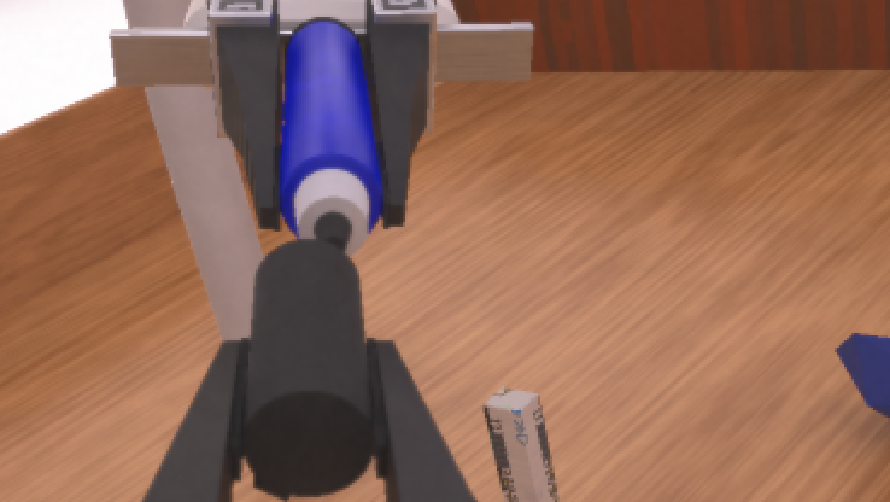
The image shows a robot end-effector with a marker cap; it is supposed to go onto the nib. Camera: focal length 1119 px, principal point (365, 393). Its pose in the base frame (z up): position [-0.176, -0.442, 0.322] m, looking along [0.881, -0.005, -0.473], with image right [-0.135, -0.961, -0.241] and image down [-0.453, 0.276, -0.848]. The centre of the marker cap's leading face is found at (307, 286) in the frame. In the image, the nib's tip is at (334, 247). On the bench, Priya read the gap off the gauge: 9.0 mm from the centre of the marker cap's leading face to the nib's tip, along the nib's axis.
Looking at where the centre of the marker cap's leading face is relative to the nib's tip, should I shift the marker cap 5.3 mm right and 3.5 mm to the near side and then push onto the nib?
Yes. It's already straight, so go ahead.
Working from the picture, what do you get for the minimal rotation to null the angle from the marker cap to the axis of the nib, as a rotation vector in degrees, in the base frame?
[0, 0, 0]
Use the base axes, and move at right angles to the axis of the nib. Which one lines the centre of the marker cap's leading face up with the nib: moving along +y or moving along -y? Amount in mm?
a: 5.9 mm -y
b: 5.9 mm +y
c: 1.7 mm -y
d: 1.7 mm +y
a
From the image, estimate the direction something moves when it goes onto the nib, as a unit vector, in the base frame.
[0.99, -0.11, 0.09]
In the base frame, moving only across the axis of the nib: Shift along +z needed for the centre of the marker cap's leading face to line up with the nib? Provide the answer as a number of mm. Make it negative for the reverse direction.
+2.1
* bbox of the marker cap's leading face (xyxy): [254, 238, 360, 331]
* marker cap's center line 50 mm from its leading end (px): (308, 442)
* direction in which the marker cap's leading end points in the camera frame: [-0.05, -0.56, 0.83]
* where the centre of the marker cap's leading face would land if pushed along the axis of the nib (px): (307, 264)
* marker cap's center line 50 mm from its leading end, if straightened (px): (308, 442)
